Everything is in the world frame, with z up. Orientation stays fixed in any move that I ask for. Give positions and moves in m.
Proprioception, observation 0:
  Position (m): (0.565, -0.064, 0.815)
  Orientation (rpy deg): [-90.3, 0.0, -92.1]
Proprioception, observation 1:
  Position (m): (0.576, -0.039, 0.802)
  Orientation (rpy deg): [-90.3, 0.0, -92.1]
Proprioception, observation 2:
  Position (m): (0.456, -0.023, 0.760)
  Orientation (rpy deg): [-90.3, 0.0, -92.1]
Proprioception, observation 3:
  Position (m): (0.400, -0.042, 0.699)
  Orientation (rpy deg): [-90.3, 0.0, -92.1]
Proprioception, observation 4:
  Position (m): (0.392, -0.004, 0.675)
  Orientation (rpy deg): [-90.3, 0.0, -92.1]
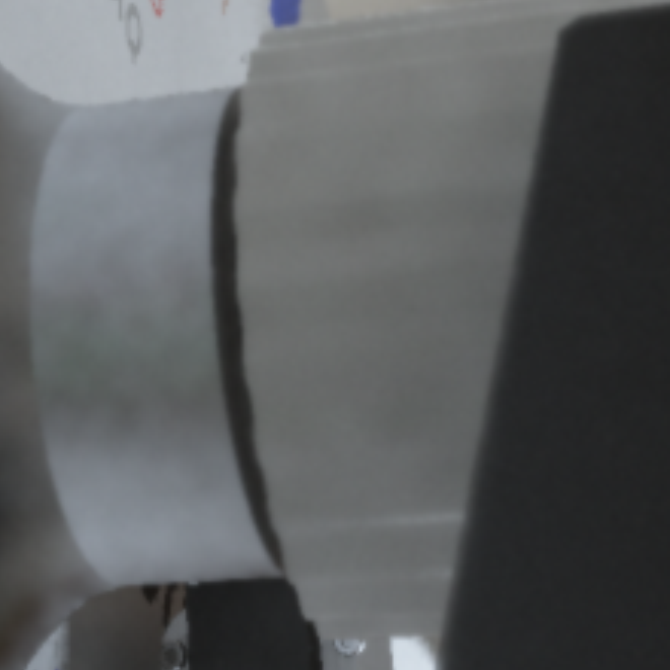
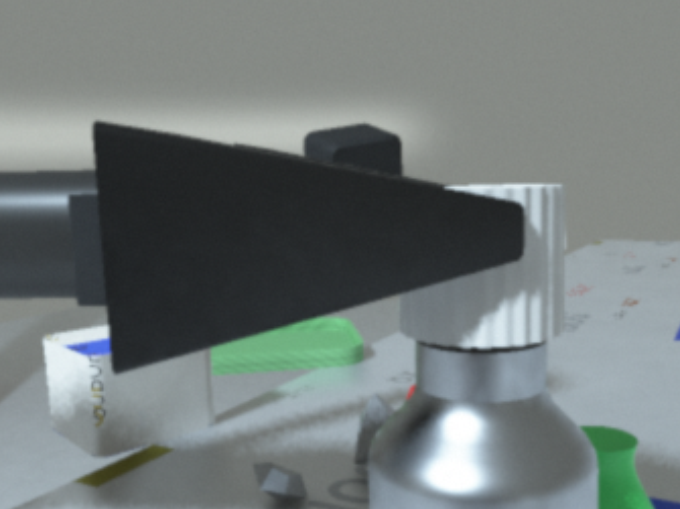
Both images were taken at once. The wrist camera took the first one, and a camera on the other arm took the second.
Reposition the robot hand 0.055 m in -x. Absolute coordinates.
(0.337, -0.004, 0.675)

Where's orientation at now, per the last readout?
[-90.3, 0.0, -92.1]

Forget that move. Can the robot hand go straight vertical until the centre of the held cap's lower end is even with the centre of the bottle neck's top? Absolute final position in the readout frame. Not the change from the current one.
(0.392, -0.004, 0.674)
